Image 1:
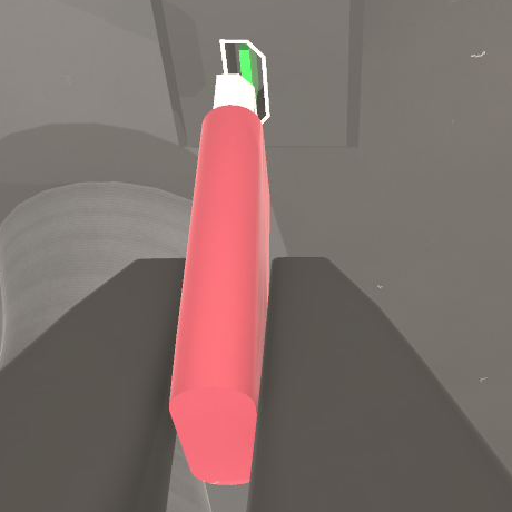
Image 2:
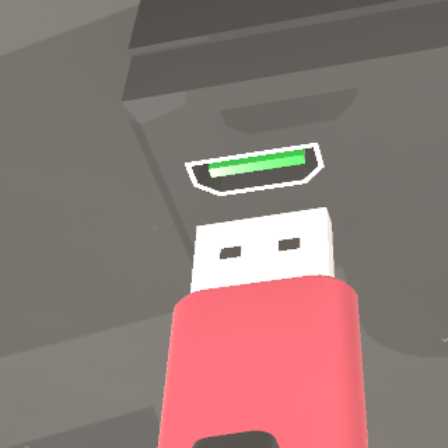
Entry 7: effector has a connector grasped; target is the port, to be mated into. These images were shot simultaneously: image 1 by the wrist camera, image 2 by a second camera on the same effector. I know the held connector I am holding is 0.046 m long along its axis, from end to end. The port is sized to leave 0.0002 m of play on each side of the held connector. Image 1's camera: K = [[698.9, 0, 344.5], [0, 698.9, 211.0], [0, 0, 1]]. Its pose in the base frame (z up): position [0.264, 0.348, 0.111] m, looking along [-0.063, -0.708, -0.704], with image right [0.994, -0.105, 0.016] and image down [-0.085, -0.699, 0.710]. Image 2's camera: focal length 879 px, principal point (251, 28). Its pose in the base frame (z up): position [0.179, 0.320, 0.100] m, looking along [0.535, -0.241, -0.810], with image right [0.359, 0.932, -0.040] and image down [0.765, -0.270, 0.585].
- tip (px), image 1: (240, 117)
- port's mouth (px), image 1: (246, 87)
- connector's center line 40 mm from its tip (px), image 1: (224, 384)
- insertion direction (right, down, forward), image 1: [-0.02, -0.71, 0.70]
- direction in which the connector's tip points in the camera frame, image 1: [-0.07, -0.71, 0.70]
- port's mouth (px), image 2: (256, 171)
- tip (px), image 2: (266, 228)
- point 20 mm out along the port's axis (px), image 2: (249, 320)
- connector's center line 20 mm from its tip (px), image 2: (262, 409)
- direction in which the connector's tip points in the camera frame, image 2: [0.03, -0.63, 0.78]
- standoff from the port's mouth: 8.7 mm
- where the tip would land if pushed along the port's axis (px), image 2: (268, 169)
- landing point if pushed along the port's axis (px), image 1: (246, 79)
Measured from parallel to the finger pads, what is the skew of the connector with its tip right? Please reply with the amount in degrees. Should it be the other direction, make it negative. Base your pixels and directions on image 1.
-3
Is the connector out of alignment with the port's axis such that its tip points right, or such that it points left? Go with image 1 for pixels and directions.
left
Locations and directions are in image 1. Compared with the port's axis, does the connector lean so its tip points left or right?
left
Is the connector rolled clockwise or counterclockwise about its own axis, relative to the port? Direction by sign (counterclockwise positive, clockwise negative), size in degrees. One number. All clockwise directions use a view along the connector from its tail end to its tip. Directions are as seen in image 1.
1
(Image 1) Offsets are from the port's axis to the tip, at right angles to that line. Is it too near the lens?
Yes
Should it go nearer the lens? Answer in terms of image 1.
No
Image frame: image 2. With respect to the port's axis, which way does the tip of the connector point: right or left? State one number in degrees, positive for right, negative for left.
-1
